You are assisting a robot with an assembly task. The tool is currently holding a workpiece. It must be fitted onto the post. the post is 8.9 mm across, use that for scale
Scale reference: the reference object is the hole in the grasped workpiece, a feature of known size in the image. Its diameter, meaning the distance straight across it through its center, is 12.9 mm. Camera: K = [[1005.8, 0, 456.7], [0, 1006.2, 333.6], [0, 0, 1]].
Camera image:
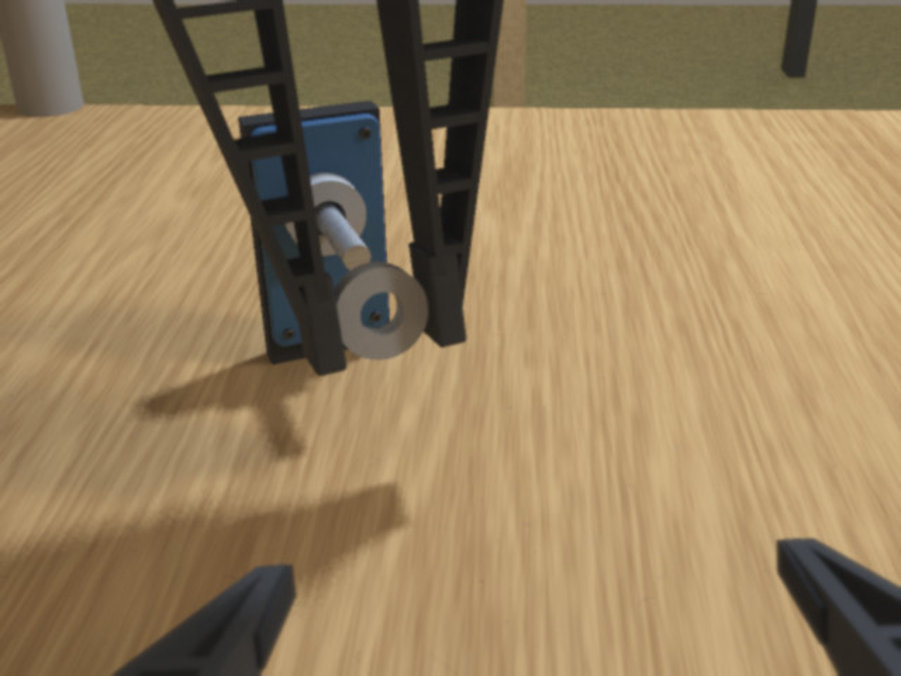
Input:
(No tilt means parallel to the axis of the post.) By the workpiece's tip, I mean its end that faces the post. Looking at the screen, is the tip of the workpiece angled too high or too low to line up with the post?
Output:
Too low

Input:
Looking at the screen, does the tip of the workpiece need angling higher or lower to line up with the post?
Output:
Higher

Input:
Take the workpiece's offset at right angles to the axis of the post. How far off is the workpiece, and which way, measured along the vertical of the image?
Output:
2 mm toward the bottom

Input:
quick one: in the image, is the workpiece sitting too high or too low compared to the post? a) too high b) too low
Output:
b

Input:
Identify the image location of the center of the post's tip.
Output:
[357, 258]

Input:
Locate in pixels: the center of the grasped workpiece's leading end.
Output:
[375, 307]

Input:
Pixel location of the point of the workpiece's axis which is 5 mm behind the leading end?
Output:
[379, 311]

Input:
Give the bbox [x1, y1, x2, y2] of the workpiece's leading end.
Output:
[329, 261, 419, 351]

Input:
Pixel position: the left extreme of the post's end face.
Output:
[343, 260]

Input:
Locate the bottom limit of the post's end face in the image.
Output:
[357, 270]

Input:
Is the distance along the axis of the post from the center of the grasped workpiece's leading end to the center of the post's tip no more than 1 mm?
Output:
No

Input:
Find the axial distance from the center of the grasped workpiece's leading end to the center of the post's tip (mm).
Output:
29 mm

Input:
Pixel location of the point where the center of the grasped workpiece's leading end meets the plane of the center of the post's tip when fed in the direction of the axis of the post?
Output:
[346, 266]
